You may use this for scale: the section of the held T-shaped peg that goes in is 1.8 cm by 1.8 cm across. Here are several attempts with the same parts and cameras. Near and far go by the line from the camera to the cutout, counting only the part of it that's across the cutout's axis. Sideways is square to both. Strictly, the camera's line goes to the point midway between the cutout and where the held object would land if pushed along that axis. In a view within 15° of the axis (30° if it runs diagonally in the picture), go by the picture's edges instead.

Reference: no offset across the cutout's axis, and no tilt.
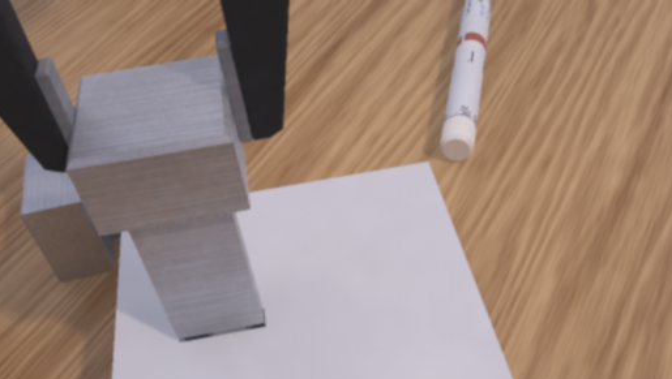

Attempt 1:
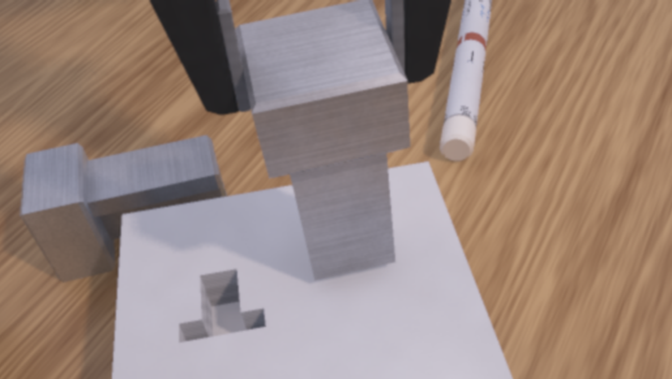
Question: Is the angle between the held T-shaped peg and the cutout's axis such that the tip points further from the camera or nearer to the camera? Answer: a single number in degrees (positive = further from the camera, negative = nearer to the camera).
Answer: 3
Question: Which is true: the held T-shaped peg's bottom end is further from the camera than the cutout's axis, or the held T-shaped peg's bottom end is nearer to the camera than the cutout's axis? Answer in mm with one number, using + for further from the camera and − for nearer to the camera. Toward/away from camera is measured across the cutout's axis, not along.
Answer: 7.1
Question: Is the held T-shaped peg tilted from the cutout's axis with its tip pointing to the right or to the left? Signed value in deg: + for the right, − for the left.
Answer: 2
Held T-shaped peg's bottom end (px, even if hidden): (347, 244)

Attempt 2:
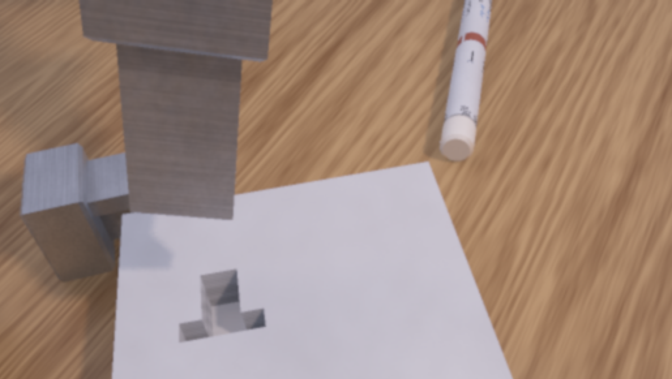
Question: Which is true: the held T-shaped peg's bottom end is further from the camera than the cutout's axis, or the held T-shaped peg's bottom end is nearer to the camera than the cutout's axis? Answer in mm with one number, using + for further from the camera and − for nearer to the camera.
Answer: 4.6
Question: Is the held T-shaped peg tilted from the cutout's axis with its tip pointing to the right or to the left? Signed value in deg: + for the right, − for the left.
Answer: -15
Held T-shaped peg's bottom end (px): (186, 189)

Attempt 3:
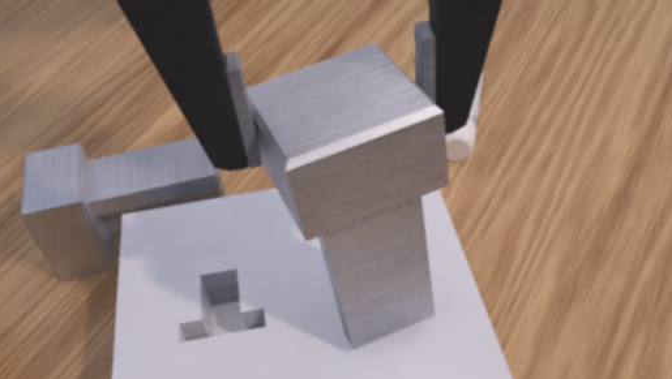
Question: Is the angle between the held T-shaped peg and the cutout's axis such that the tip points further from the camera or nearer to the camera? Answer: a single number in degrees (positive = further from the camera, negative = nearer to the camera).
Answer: -3
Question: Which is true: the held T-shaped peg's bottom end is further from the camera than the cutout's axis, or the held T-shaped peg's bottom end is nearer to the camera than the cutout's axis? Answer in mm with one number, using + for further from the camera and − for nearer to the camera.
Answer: -11.6
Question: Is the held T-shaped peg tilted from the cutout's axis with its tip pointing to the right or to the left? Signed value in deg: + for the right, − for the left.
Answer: 4
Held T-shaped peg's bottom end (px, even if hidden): (377, 306)

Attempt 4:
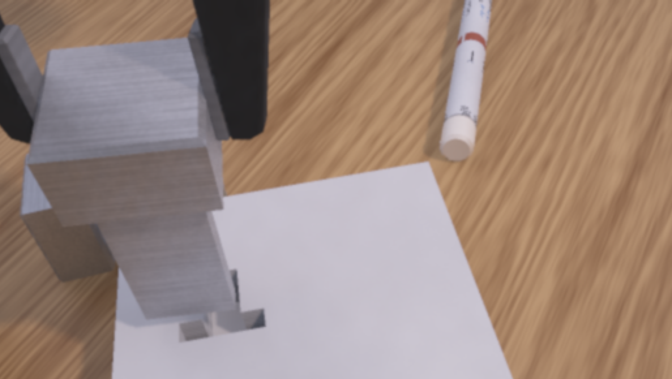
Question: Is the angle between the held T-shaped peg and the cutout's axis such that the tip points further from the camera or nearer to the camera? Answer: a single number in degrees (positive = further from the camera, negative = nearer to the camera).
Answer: 7
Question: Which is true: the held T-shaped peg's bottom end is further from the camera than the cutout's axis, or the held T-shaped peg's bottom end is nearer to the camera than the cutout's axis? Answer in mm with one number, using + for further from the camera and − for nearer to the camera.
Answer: 2.6
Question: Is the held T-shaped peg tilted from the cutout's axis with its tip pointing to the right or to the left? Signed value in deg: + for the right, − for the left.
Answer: -1
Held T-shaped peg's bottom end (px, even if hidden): (192, 281)

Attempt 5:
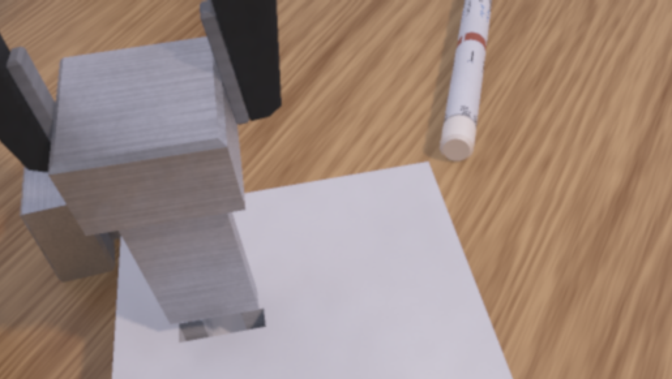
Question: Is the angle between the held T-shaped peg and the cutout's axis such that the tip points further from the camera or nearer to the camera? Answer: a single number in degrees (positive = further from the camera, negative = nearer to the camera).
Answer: 7
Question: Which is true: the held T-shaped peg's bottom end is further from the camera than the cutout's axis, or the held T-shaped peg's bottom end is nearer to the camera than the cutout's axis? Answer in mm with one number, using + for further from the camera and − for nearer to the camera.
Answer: 0.0
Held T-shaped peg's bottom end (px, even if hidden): (213, 283)

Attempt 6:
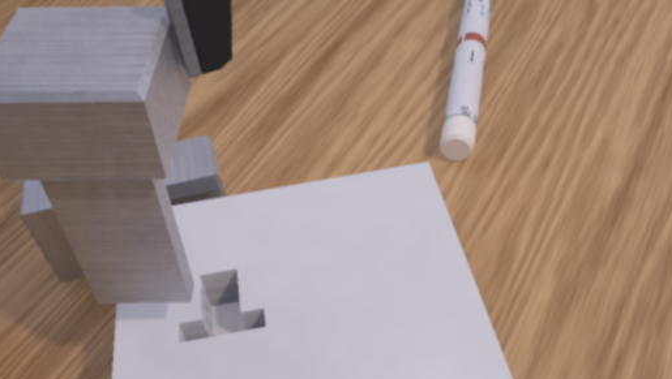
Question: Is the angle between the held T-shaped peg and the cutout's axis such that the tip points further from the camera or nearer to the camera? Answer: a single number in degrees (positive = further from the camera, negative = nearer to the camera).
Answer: 2
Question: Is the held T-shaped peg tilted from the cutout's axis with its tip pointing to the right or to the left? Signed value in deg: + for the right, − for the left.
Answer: -3
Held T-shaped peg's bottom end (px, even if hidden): (154, 272)
